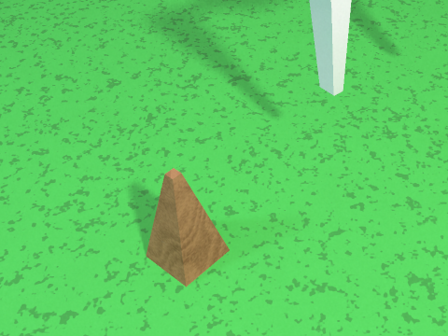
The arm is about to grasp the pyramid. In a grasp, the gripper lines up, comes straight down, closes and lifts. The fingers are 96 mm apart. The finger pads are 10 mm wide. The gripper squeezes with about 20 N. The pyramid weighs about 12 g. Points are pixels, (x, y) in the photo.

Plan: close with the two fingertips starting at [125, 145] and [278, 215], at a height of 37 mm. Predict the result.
The fingers miss it, and close on air.
